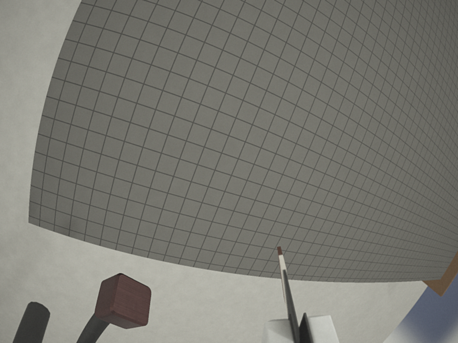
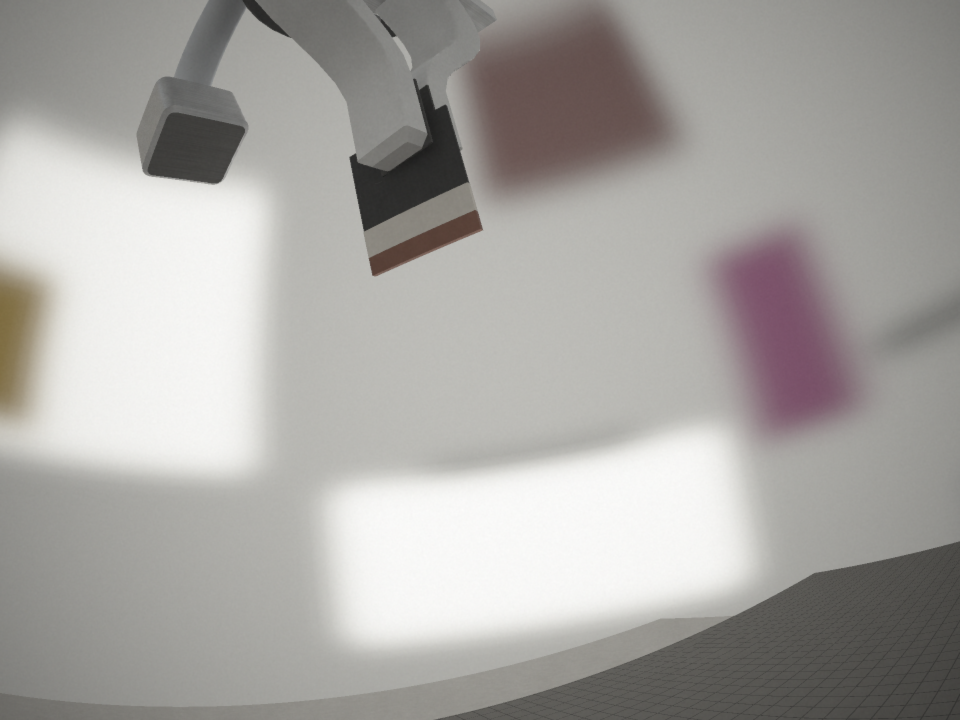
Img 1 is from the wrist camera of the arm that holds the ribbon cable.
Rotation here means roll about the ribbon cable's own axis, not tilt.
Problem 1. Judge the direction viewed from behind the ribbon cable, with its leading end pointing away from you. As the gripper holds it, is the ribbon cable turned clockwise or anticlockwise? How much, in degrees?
anticlockwise, 12°
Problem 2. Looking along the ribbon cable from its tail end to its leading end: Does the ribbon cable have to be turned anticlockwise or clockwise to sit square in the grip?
clockwise
